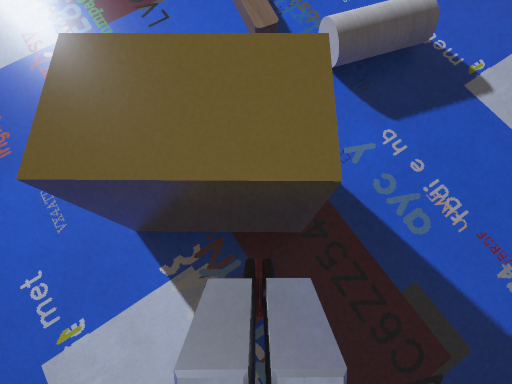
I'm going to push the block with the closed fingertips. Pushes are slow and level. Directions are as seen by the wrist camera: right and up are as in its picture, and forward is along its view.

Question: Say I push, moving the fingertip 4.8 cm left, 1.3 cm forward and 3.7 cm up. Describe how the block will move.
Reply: It slides, and turns clockwise by about 15° (seen from above).

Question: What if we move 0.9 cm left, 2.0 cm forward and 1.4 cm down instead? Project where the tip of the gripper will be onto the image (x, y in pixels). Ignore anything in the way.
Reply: [240, 291]
